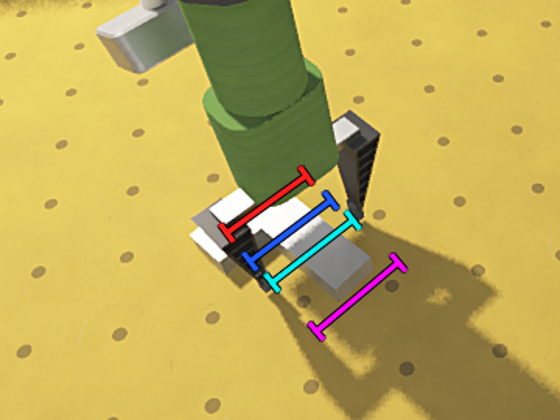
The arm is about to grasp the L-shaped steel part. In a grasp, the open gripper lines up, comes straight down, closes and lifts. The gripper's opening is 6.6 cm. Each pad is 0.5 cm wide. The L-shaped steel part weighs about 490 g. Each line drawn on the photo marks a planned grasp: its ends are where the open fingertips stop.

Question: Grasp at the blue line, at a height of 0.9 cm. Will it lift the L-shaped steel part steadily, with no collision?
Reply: Yes.
